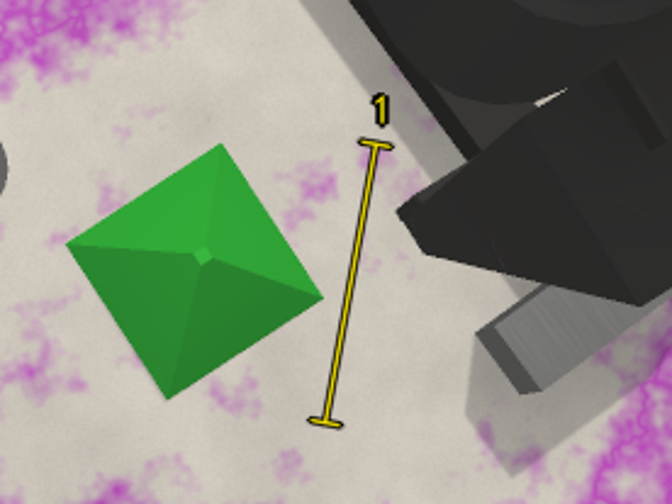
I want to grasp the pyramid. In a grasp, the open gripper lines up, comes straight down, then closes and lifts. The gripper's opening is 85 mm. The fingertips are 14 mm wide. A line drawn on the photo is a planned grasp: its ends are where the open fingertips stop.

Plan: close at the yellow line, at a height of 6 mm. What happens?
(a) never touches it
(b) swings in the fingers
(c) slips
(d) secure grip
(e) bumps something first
a
